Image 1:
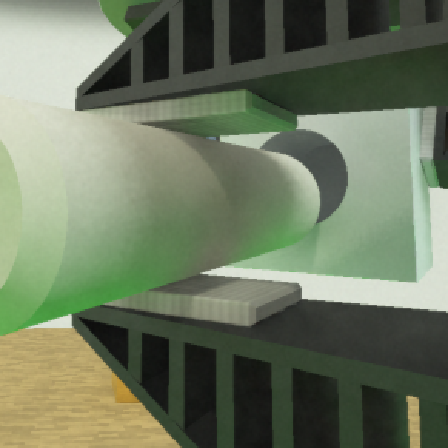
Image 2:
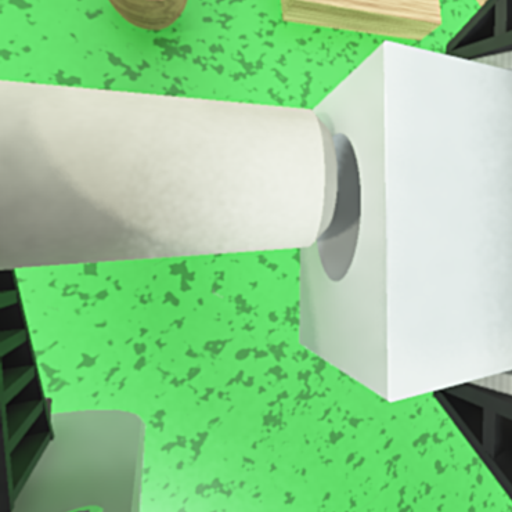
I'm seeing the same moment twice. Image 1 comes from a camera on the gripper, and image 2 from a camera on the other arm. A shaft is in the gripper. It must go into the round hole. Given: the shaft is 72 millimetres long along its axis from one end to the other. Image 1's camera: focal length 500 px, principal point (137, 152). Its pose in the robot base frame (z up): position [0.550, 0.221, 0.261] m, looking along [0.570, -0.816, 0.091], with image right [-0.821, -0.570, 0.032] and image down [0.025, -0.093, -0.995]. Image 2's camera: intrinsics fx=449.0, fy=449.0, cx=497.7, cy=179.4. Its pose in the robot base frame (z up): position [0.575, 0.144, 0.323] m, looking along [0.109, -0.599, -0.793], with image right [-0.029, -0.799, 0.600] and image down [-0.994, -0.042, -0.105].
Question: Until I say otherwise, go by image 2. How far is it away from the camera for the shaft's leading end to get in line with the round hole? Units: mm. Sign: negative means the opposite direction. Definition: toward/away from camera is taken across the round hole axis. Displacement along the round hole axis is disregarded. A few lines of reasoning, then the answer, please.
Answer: Image 2: leading end at (322, 178), round hole at (335, 206)
Image 1: leading end at (274, 200), round hole at (296, 177)
Let g be the gap along the axis, d the offset away from image 2's camera, and s the offset downward in image 2
s ≈ -3.6 mm
In image 2 it looks 1.7 mm out along the axis: 0.96 g + 0.29 d + 0.01 s = 1.7
In image 1 it looks 4.9 mm across the axis (down is positive): 1.0 d - 0.06 s = 4.9
Solving: g = 0.4 mm, d = 4.7 mm
So: -4.7
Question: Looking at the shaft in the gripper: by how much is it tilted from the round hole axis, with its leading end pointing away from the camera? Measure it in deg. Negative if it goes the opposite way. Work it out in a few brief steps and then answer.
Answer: If it were straight, the shaft would be seen about 75° from end-on
It's seen about 76° from end-on
Its back end leans 76 - 75 = 1° away from the camera, so its leading end points toward the camera
So: -1
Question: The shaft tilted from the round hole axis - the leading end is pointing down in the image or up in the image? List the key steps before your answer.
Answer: Leading end at (322, 178)
20 mm back along its center line: (128, 176)
If it were straight, that would be at (128, 169)
The difference has a component of 6.3 px down in the image
At about 9.34 px/mm, that's 6.3 / 9.34 = 0.7 mm
Its back end leans asin(0.7 / 20) = 2° that way, so its leading end points up in the image
So: up
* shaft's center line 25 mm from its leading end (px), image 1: (221, 202)
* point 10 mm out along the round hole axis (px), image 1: (278, 174)
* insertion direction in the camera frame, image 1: [0.57, 0.09, 0.82]
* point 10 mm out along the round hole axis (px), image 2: (244, 205)
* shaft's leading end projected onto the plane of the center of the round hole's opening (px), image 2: (325, 178)
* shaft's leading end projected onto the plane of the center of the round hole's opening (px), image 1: (274, 200)
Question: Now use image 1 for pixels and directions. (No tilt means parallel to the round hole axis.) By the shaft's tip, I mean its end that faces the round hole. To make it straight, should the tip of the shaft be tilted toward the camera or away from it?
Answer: The tip should be tilted 2° toward the camera.
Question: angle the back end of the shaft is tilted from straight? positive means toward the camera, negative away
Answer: +2°
